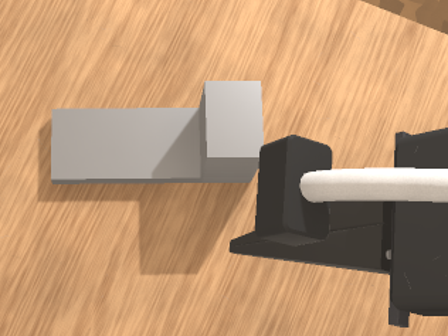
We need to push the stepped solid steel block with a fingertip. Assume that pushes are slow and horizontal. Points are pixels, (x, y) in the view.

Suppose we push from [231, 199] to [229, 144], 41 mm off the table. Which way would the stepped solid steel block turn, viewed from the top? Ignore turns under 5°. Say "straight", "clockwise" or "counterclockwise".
counterclockwise
